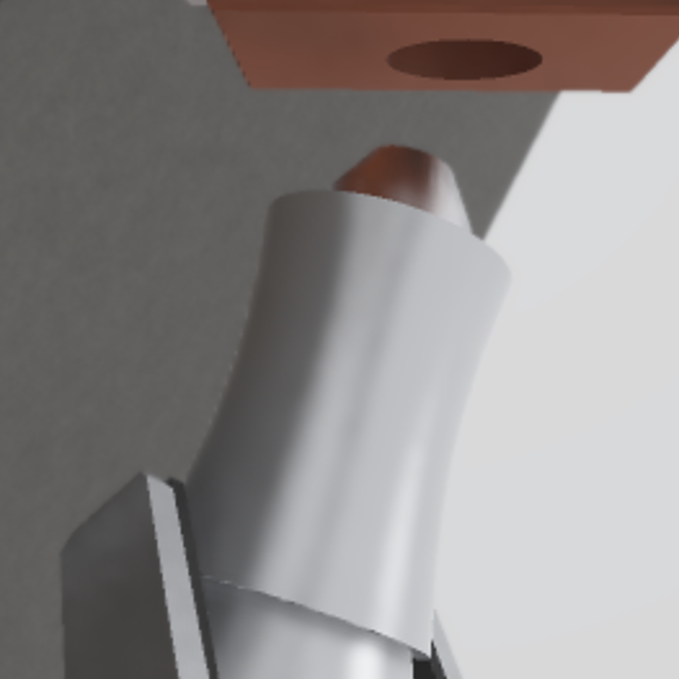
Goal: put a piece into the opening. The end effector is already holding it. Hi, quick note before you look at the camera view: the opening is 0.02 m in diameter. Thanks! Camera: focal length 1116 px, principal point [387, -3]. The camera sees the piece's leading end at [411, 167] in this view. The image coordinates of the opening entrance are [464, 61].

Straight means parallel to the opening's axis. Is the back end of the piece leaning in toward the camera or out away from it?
toward

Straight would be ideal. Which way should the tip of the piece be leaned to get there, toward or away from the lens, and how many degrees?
Toward the lens, 16°

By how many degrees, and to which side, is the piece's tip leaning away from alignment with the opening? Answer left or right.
14 degrees, right

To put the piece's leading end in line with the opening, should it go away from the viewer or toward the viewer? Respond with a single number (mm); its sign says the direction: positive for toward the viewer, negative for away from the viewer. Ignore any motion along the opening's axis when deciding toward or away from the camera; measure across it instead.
+7

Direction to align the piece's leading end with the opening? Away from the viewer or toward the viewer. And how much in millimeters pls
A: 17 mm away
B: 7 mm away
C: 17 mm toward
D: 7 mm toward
D
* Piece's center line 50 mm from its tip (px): [292, 582]
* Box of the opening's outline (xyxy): [386, 39, 542, 79]
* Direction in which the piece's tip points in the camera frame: [0.26, -0.80, 0.54]
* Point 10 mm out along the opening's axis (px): [465, 138]
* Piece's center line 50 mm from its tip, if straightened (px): [409, 596]
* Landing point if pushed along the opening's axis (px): [411, 74]
